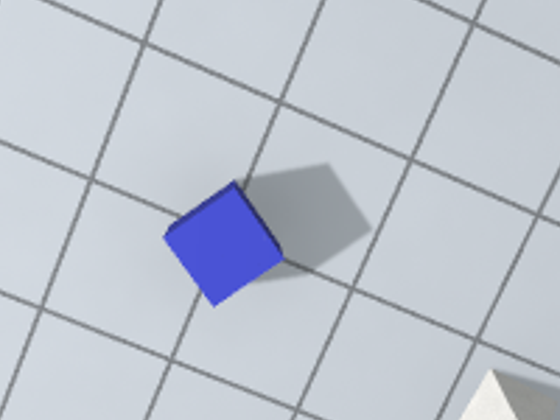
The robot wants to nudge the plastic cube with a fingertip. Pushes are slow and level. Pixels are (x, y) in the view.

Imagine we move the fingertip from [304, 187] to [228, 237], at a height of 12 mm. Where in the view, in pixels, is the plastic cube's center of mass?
[224, 241]

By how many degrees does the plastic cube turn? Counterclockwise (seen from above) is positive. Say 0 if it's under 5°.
0
